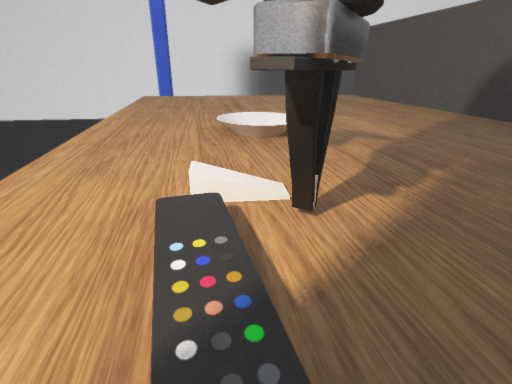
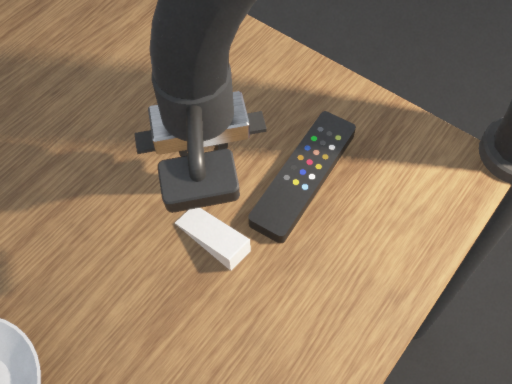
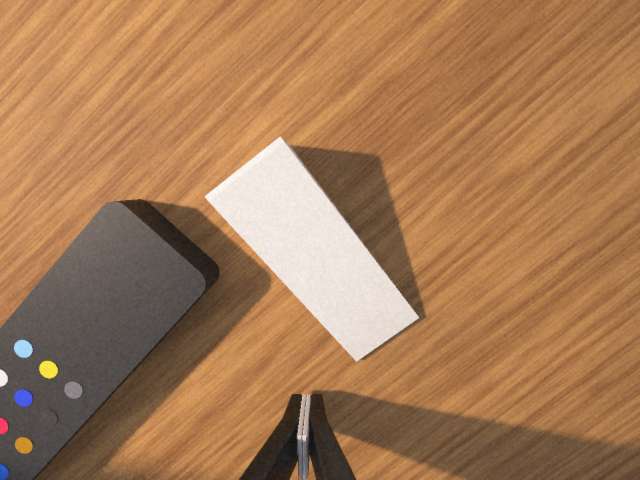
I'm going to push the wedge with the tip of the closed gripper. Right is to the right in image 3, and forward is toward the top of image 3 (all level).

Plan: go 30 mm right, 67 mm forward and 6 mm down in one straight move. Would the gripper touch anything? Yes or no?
Yes
